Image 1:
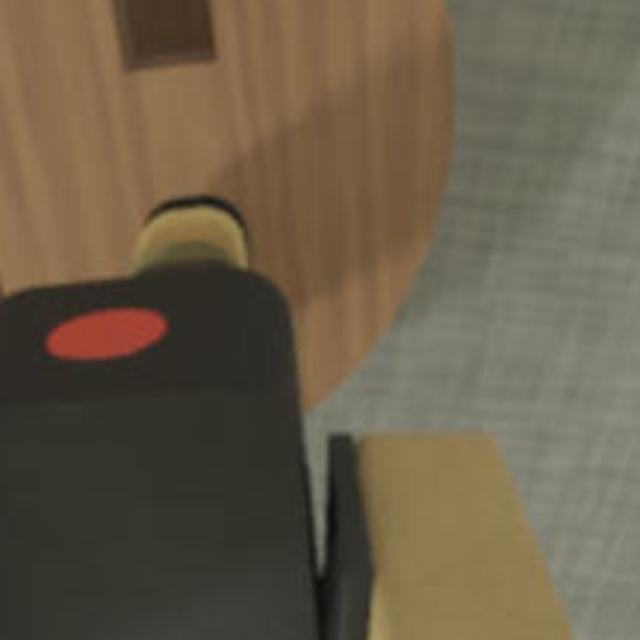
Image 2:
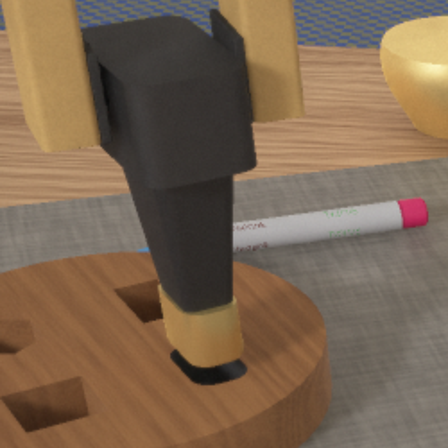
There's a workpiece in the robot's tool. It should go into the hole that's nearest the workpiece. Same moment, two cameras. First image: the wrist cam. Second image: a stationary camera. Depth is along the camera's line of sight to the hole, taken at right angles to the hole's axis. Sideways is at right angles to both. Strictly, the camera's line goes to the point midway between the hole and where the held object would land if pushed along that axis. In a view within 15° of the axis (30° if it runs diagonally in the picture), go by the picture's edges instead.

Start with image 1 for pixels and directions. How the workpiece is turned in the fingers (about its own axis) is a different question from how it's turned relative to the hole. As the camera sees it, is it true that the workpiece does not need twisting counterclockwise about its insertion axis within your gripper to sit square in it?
Yes

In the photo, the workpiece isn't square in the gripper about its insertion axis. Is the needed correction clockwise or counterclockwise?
Clockwise

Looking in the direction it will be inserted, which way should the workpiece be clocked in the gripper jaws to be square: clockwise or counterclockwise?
Clockwise
